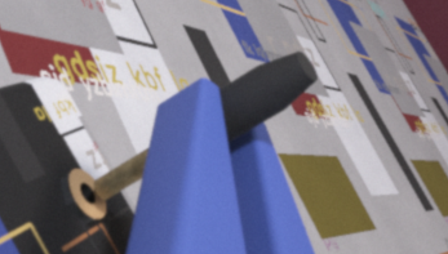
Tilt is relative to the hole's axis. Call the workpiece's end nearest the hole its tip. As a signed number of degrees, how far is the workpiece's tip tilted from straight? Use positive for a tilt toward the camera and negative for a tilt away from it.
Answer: -4°
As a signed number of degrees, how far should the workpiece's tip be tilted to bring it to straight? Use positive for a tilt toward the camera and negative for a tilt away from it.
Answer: +4°
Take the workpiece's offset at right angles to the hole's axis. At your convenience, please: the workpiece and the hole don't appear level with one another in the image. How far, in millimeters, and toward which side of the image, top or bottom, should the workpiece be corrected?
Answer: Toward the top, 0.6 mm
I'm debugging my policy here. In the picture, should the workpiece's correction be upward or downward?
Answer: Upward
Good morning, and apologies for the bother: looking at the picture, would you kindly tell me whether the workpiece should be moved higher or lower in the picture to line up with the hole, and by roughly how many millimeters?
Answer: Higher, by 0.6 mm
